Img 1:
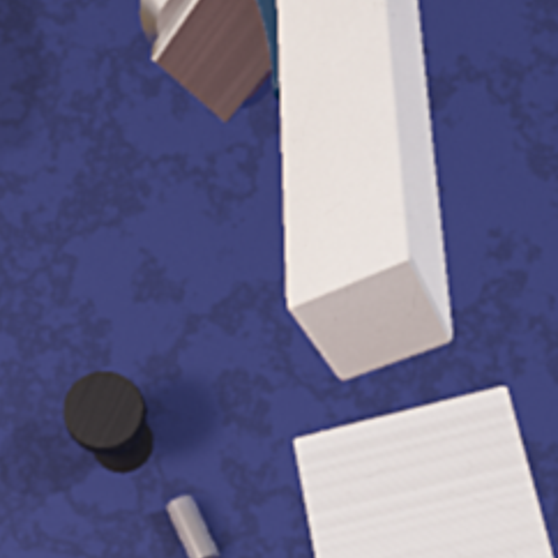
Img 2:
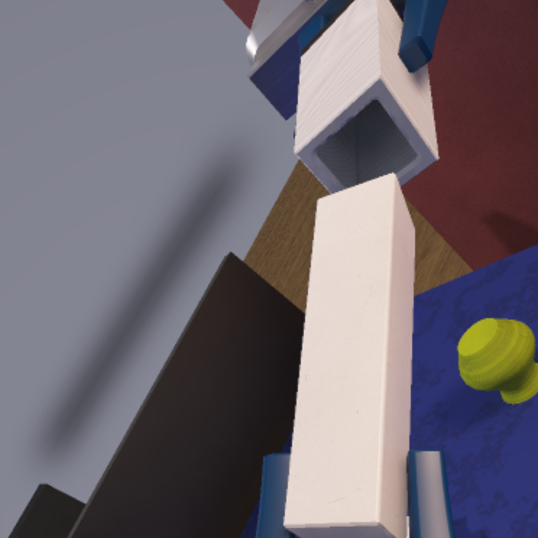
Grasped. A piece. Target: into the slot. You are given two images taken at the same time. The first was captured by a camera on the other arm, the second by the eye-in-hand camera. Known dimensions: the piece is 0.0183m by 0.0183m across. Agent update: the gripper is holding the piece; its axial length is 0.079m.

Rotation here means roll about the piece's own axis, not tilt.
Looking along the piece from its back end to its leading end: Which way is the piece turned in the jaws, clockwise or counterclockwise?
Counterclockwise

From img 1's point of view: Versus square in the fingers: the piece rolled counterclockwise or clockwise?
Clockwise

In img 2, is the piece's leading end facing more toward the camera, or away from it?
Away
